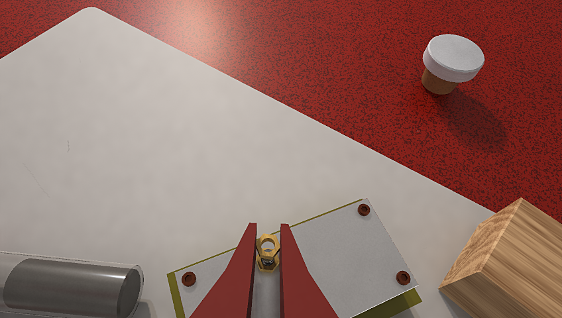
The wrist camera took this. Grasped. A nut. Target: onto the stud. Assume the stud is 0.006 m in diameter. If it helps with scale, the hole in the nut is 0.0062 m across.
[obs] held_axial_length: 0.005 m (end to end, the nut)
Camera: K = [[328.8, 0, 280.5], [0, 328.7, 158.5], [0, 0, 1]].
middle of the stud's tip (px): (267, 255)
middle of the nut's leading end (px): (267, 248)
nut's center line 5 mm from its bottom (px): (268, 244)
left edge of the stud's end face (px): (261, 255)
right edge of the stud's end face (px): (274, 255)
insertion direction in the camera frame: [-0.04, 0.52, 0.85]
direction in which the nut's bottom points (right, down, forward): [-0.04, 0.52, 0.85]
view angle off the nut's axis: 16 degrees
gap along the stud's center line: 0.0001 m
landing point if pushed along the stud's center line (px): (267, 248)

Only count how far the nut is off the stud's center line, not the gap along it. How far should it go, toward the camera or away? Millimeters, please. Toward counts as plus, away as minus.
+3.1 mm

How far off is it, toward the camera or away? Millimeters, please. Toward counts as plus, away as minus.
-3.1 mm
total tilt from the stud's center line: 0 degrees
